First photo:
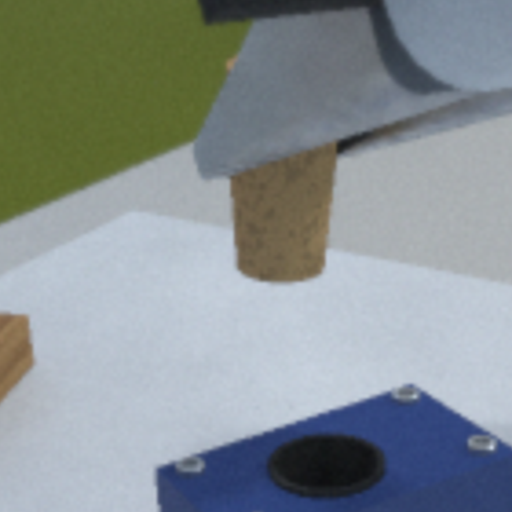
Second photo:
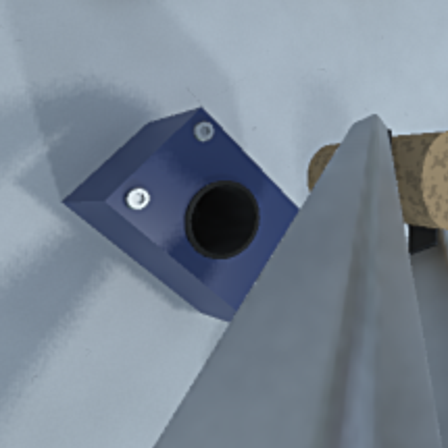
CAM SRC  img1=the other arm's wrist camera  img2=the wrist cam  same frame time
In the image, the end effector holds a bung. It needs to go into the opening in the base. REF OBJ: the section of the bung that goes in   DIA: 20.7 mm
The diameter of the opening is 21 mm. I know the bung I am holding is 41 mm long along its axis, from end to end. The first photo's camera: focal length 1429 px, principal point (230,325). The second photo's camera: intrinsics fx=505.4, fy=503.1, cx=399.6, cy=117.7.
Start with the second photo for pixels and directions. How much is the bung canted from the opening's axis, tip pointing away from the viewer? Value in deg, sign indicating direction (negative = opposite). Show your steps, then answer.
If it were straight, the bung would be seen about 39° from end-on
It's seen about 40° from end-on
Its rear end leans 40 - 39 = 1° away from the viewer, so its tip points toward the viewer
Final answer: -1
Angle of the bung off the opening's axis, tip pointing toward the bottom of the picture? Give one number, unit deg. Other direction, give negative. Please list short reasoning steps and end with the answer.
Tip at (332,176)
30 mm back along its center line: (415,178)
If it were straight, that would be at (412,171)
The difference has a component of 7.6 px toward the bottom of the picture
At about 4.24 px/mm, that's 7.6 / 4.24 = 1.8 mm
Its rear end leans asin(1.8 / 30) = 3° that way, so its tip points toward the top of the picture
Final answer: -3
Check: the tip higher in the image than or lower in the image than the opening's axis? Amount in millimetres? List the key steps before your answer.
Tip at (332,176), opening at (225,219)
Gap along the axis ≈ 36.5 mm
Pushed straight in, it lands at (262,180)
Its miss has a component of 38.0 px toward the top of the picture
Scale that way ≈ 3.2 px/mm
Offset = 38.0 / 3.2 = 11.9 mm
Final answer: higher, 11.9 mm
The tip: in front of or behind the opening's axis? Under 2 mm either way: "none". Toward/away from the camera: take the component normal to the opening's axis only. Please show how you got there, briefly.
The second photo: tip at (332,176), opening at (225,219)
The first photo: tip at (280,266), opening at (326,461)
Let g be the gap along the axis, d the offset away from the second photo's camera, and s the offset downward in the second photo
s ≈ -11.9 mm
In the second photo it looks 26.9 mm out along the axis: 0.46 g + 0.89 d + 0.07 s = 26.9
In the first photo it looks 39.3 mm out along the axis: 0.87 g + 0.48 d - 0.15 s = 39.3
Solving: g = 36.3 mm, d = 12.4 mm
Final answer: behind
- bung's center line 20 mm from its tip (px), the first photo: (282,171)
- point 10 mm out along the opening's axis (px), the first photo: (324,418)
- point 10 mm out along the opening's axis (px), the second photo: (241,220)
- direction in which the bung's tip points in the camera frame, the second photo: [-0.74, 0.06, 0.67]
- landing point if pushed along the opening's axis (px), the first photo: (289,426)
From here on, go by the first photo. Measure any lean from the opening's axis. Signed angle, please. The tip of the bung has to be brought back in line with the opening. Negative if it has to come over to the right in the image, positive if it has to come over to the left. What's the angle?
-4°
